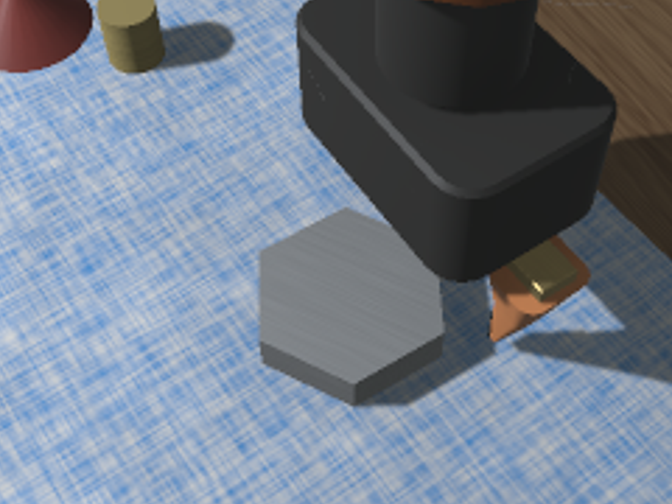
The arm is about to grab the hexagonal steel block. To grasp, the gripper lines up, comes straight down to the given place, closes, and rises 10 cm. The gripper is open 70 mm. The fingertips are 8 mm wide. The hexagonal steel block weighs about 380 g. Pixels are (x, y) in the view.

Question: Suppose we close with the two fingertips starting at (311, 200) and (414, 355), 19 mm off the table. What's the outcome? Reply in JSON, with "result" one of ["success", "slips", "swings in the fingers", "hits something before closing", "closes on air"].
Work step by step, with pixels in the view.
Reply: Way in: clear.
Between the pads: nothing. They close 3 mm short of it.
Answer: {"result": "closes on air"}
